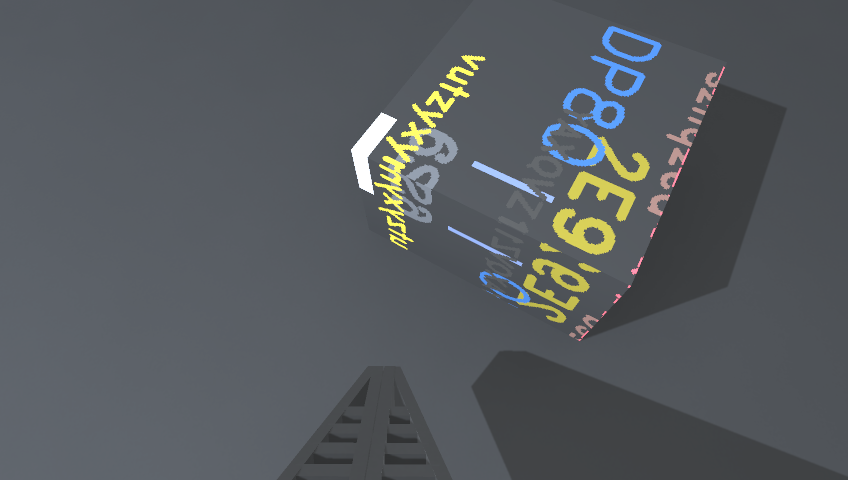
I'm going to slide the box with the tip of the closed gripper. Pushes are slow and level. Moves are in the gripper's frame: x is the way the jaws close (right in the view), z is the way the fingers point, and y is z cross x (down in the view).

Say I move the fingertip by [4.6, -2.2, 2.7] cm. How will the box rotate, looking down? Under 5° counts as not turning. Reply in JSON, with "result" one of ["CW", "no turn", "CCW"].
{"result": "CCW"}

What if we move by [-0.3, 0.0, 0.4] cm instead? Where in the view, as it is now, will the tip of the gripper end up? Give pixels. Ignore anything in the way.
[373, 374]

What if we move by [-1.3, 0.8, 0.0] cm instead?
[329, 415]
